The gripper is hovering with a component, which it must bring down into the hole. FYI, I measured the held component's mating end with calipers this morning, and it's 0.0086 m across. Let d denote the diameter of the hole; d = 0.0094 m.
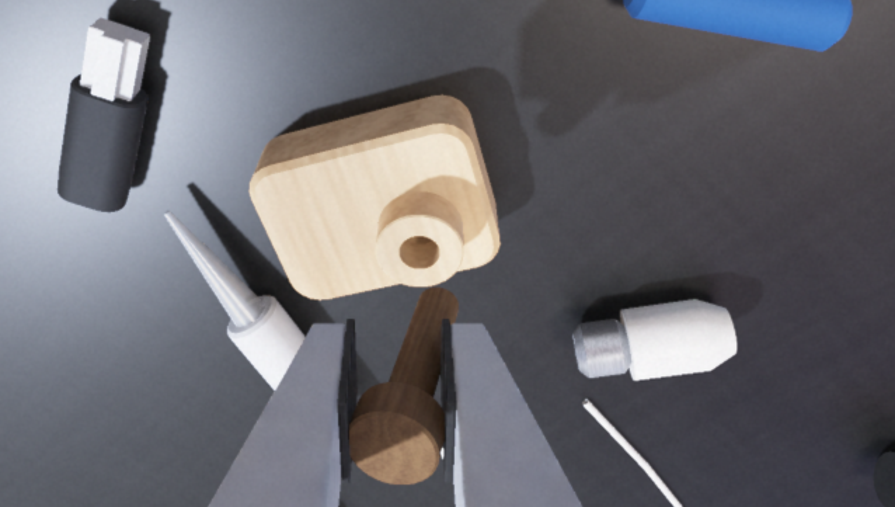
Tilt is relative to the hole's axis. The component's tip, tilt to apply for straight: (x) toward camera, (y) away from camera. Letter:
x
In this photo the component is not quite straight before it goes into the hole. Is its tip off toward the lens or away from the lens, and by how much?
Away from the lens, 4.2°
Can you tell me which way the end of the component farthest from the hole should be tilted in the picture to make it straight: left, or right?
Right
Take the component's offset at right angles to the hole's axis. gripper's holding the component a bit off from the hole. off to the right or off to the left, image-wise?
to the right
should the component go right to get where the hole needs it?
no
